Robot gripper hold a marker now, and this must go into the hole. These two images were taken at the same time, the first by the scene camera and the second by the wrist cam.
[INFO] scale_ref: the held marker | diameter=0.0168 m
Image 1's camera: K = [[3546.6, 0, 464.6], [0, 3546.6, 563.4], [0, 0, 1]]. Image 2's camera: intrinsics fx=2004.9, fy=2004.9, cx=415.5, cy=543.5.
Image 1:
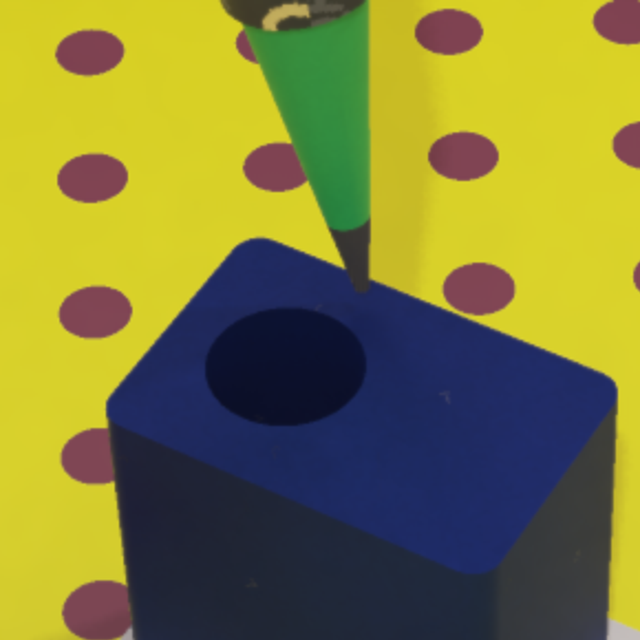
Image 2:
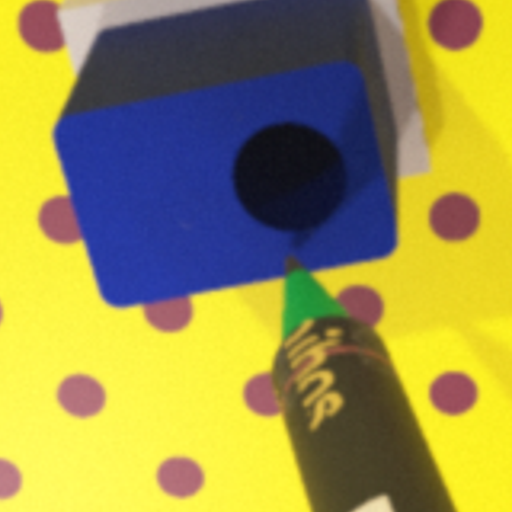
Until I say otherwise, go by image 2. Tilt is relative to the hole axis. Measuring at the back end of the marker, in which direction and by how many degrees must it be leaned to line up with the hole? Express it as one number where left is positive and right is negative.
+11°

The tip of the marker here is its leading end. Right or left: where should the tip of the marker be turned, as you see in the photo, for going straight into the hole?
right

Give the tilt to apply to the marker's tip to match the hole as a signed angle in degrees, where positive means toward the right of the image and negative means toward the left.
+11°

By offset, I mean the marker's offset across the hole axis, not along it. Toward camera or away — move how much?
12 mm toward the camera.

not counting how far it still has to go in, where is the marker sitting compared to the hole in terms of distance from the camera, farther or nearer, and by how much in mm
farther, 12 mm

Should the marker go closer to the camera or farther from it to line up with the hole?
Closer

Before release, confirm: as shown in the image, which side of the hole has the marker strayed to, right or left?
Right

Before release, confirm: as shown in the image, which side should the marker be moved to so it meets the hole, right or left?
Left

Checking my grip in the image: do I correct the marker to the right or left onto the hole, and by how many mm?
Left, 2 mm
